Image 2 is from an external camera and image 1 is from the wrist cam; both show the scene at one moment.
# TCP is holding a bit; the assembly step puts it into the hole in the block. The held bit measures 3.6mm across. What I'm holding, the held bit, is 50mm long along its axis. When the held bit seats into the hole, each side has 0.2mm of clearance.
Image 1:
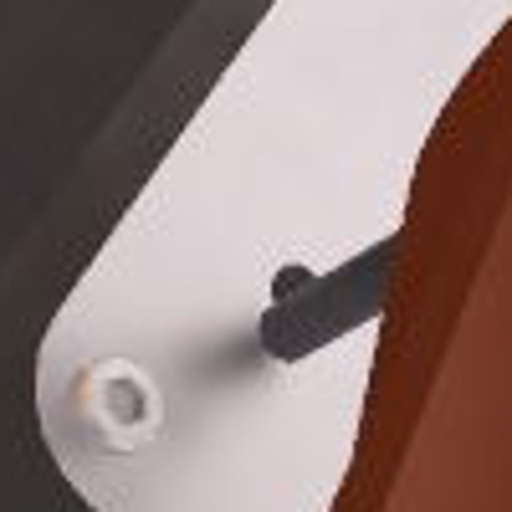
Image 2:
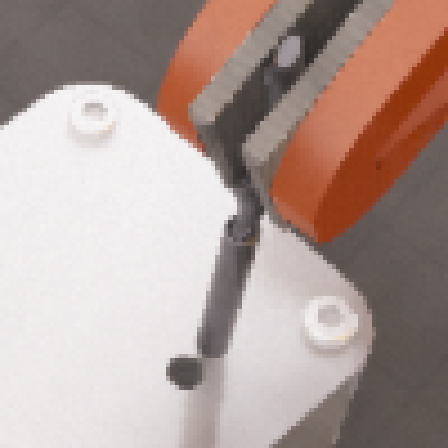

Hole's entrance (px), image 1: (299, 295)
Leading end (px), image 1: (281, 335)
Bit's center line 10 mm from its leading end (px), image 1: (383, 275)
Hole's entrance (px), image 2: (185, 372)
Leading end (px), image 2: (212, 345)
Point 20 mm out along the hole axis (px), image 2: (211, 263)
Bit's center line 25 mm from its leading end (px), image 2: (246, 214)
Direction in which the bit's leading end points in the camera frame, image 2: [-0.08, 0.50, 0.86]
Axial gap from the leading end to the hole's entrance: 1 mm
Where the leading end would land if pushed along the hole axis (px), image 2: (211, 350)
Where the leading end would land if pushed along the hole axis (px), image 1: (271, 340)
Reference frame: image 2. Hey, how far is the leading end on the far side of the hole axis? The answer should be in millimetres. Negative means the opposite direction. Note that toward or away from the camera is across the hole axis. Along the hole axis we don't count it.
3
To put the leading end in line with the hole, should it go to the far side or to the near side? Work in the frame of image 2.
Near side
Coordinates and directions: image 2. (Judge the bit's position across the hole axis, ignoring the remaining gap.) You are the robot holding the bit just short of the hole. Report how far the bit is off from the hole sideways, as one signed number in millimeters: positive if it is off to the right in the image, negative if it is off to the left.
+2 mm
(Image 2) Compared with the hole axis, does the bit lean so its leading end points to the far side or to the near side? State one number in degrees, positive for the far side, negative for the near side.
2
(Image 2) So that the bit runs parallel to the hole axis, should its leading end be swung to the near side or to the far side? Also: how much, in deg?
2° to the near side
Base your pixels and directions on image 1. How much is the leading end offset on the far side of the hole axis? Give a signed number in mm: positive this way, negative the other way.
-3
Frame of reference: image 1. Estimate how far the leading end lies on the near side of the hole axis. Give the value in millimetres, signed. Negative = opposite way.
3
